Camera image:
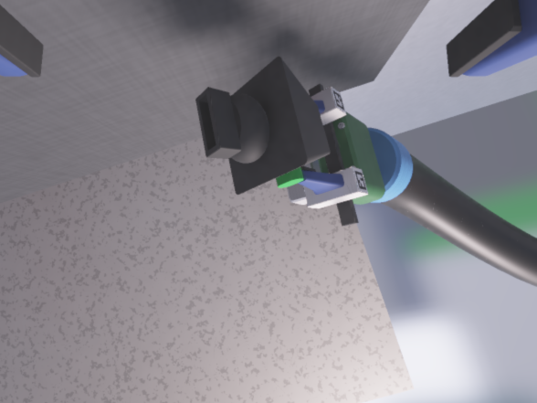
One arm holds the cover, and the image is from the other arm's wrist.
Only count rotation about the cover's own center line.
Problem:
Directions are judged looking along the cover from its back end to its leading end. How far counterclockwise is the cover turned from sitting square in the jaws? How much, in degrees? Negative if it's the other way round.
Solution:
0

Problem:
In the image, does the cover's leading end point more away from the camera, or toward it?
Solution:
toward
